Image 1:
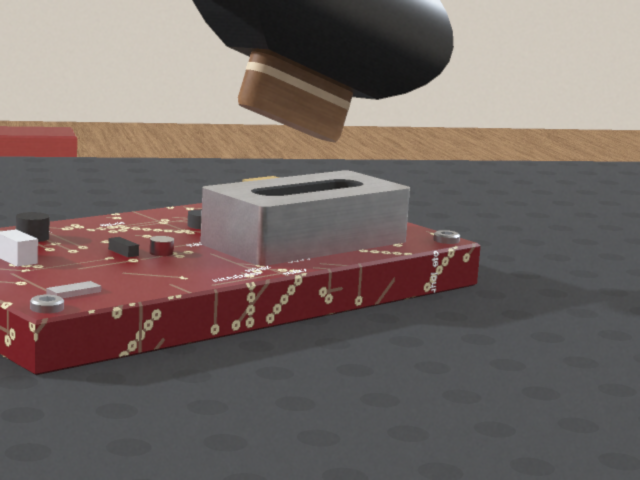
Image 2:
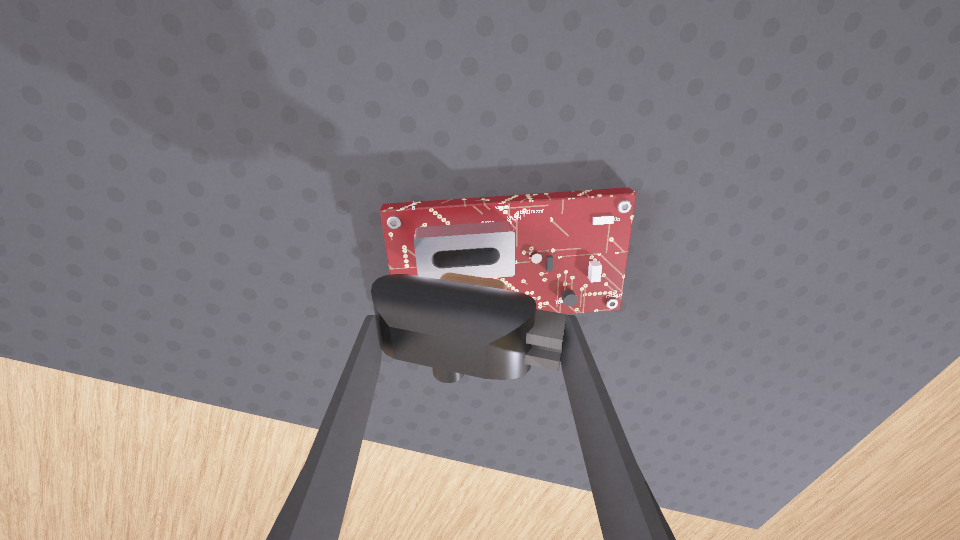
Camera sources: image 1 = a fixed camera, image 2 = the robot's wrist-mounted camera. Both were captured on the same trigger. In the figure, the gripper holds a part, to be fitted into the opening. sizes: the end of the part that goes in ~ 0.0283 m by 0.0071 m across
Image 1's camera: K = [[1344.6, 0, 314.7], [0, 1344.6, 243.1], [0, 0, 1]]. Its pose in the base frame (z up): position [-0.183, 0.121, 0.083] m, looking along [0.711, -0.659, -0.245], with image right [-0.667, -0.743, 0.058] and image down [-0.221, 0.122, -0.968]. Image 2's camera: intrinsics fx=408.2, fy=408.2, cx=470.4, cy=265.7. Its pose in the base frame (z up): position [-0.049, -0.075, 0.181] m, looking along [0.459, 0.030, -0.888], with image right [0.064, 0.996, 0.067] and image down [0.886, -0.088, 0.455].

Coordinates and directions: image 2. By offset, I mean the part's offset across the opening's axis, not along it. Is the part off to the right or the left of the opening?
It's off to the right.
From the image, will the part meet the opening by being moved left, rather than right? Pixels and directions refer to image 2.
Yes
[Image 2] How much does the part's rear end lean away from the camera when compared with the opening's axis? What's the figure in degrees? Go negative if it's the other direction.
2
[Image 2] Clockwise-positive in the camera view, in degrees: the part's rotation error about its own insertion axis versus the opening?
2°
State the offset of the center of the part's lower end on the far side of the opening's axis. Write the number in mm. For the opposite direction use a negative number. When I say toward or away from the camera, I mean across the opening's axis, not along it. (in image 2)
5.3
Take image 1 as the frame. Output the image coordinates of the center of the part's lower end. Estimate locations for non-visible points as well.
(288,123)
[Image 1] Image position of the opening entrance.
(308,187)
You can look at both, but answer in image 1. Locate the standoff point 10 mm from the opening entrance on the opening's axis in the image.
(311,141)
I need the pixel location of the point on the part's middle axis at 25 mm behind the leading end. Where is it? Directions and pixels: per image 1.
(321,14)
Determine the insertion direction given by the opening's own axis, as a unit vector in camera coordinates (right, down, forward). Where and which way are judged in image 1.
[-0.06, 0.97, 0.25]
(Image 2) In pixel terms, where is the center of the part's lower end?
(474,283)
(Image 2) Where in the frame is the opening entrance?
(465,257)
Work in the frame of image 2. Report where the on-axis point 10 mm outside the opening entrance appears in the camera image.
(467,268)
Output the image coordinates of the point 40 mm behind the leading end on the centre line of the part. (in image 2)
(439,348)
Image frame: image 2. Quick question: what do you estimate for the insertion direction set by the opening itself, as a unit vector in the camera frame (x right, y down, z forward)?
[-0.07, -0.45, 0.89]
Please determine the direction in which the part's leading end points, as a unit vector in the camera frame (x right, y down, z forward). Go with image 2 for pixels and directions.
[0.29, -0.51, 0.81]
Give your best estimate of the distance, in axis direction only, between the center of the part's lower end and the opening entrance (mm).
13.3 mm
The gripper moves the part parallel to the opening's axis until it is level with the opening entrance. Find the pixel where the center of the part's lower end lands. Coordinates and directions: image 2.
(471,268)
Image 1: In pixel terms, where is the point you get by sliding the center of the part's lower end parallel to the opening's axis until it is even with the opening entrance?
(285,183)
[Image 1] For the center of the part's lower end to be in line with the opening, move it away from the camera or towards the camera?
towards
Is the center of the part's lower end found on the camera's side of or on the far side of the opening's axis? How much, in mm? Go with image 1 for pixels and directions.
far side, 2.4 mm
